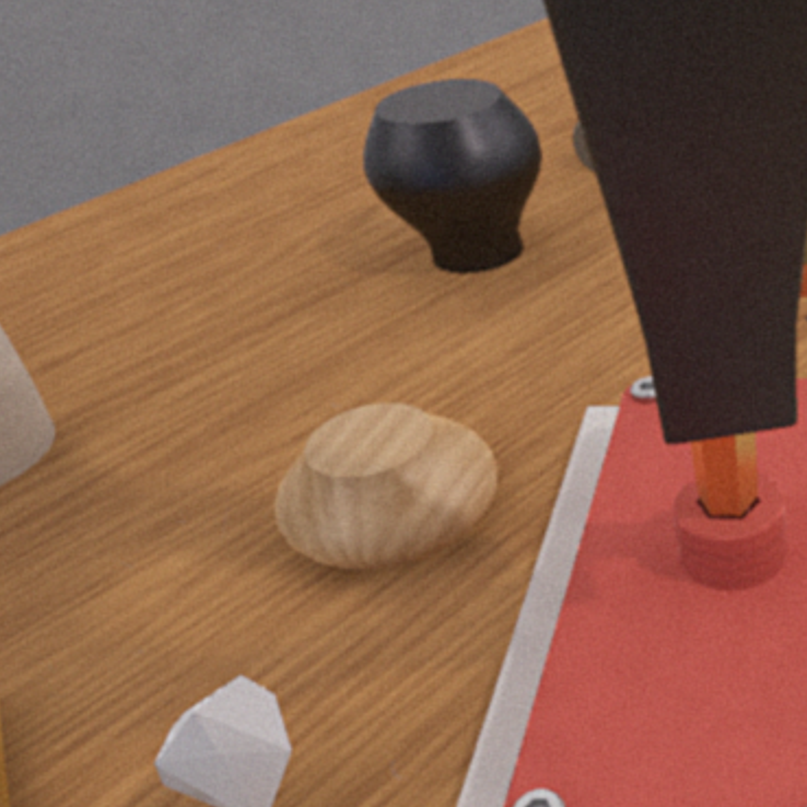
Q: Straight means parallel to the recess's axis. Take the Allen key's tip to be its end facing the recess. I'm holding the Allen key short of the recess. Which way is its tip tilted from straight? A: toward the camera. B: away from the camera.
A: B
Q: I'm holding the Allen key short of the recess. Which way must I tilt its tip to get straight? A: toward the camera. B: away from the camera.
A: A
